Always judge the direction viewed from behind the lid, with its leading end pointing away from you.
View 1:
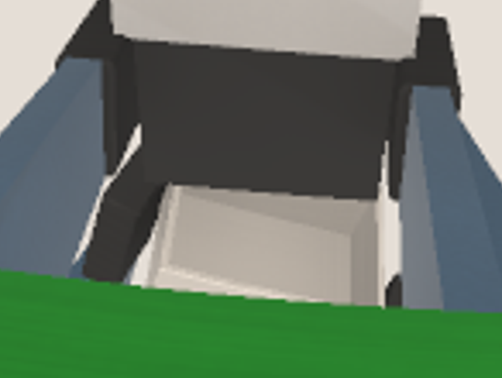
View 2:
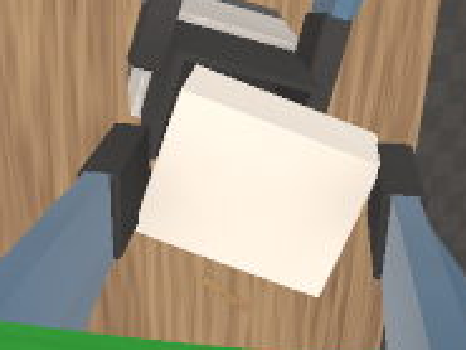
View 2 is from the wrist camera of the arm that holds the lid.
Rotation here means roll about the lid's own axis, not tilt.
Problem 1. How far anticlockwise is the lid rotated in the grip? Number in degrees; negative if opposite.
-18

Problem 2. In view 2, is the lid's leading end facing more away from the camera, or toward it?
away

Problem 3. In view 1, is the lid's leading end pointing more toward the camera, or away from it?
toward
